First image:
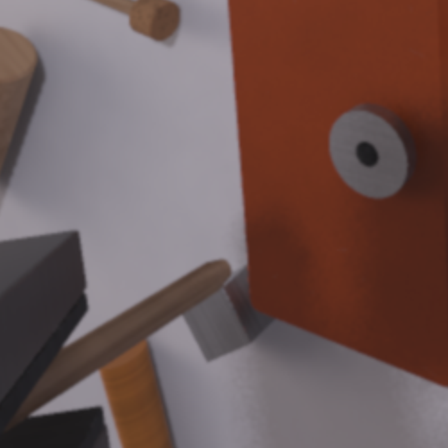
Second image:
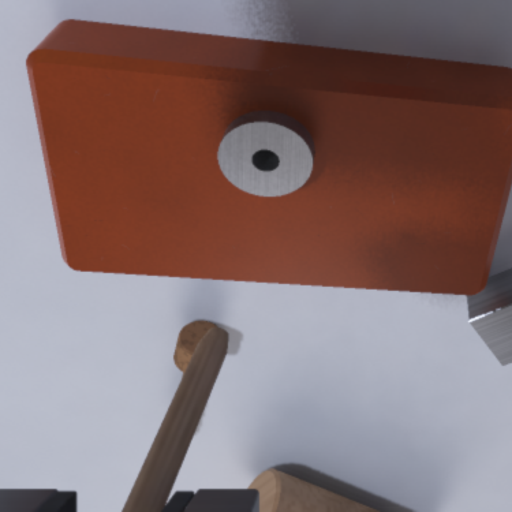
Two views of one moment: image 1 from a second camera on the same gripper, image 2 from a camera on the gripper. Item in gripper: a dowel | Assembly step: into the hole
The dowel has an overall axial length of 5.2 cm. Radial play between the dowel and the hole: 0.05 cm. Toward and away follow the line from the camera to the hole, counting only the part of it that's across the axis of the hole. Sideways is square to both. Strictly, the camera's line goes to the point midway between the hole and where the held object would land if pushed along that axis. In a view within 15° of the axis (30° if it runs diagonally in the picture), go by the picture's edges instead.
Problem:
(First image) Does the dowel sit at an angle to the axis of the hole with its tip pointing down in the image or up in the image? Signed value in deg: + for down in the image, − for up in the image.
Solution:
+6
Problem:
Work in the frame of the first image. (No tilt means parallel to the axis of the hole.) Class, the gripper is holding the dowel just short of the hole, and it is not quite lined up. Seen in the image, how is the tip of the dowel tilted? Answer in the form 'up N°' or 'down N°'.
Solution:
down 6°
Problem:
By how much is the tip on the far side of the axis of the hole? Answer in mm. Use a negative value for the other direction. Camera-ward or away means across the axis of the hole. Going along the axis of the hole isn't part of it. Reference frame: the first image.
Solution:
+0.6
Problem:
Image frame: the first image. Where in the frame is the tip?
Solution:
(224, 269)
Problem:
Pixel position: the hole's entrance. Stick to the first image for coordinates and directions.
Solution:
(367, 154)
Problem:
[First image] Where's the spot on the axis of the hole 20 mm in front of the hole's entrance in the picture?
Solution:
(313, 198)
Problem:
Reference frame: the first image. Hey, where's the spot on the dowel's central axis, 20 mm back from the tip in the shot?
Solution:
(119, 334)
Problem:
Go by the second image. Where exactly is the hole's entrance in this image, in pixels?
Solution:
(265, 160)
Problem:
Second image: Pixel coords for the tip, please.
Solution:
(218, 334)
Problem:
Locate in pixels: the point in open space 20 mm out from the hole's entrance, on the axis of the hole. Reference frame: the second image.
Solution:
(247, 226)
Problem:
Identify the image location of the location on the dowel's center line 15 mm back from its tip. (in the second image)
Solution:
(180, 423)
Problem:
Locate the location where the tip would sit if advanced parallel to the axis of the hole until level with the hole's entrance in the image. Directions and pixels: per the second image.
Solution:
(266, 163)
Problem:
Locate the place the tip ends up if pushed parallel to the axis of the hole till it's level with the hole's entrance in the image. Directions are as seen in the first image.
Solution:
(364, 154)
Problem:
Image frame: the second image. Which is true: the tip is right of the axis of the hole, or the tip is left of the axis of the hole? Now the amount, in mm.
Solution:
0.2 mm right
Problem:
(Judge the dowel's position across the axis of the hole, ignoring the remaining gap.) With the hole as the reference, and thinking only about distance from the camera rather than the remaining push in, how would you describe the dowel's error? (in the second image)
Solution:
Further from the camera than the target
